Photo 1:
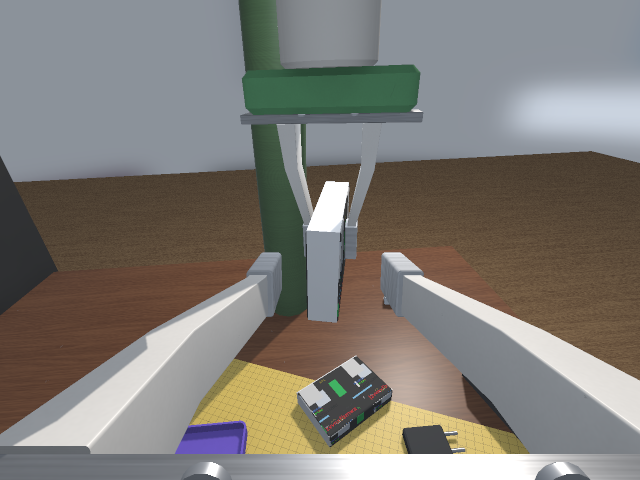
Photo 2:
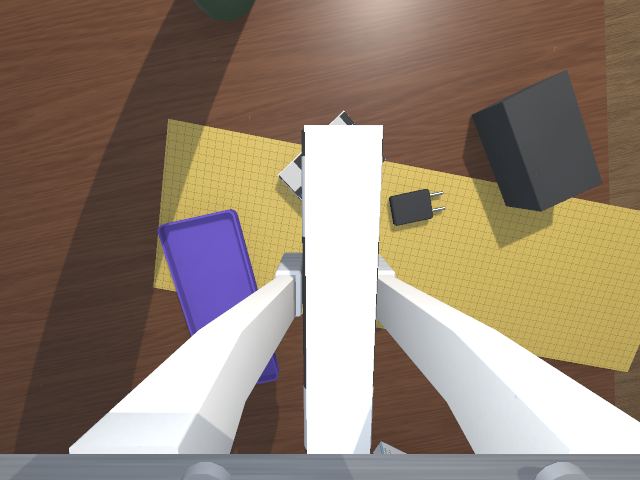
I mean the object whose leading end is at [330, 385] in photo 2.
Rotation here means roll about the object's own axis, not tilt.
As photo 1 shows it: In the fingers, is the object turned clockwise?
yes

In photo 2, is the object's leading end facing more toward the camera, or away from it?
away

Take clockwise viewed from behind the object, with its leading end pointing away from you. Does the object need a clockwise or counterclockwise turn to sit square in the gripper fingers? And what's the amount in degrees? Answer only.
1.6° clockwise

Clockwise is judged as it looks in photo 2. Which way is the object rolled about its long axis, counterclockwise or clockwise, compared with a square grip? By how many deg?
1.6° counterclockwise

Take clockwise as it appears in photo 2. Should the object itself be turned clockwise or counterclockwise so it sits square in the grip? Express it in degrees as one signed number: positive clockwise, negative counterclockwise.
1.6
